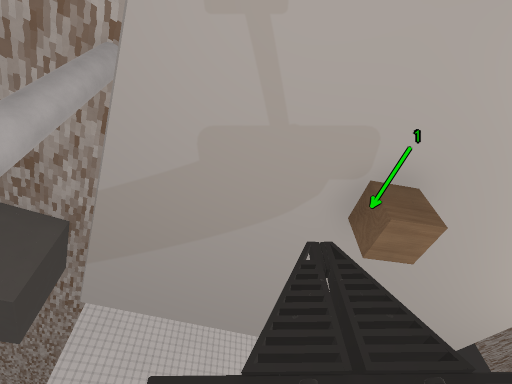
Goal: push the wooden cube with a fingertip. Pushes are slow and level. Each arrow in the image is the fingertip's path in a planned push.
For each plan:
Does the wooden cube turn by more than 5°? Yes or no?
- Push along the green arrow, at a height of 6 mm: Yes
